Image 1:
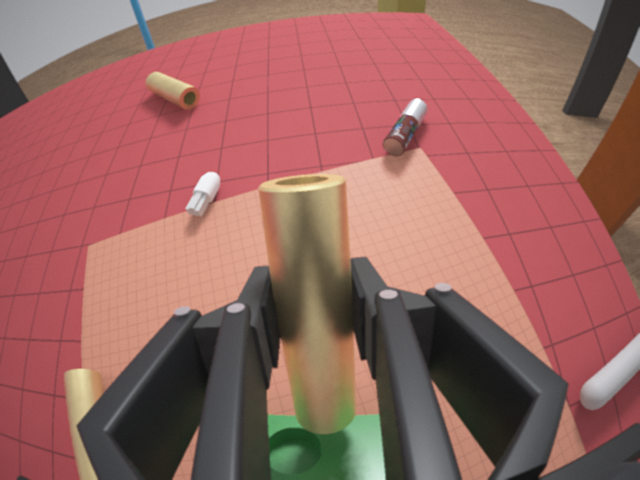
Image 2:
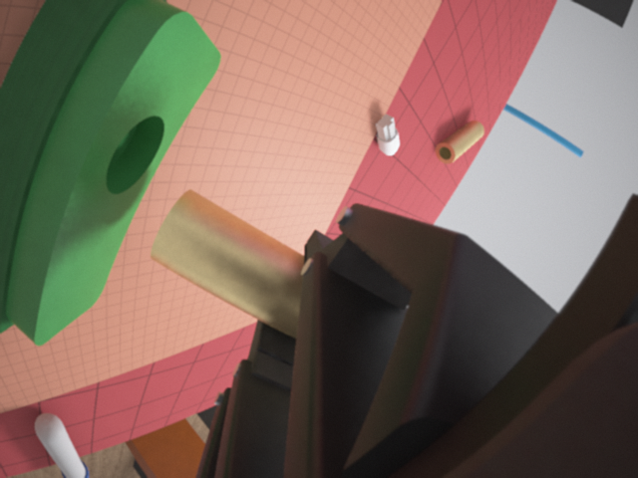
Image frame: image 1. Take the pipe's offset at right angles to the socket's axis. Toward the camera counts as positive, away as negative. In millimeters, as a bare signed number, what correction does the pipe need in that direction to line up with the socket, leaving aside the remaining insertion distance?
7
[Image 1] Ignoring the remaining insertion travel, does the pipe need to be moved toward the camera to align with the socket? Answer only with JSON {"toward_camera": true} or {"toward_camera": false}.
{"toward_camera": true}
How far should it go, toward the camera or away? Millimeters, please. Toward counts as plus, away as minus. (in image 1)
+7 mm
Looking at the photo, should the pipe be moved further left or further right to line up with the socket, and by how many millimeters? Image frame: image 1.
Further left, 16 mm
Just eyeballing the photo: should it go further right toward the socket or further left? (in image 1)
It should go further left.
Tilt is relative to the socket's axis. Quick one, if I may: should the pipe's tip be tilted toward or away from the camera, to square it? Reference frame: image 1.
Away
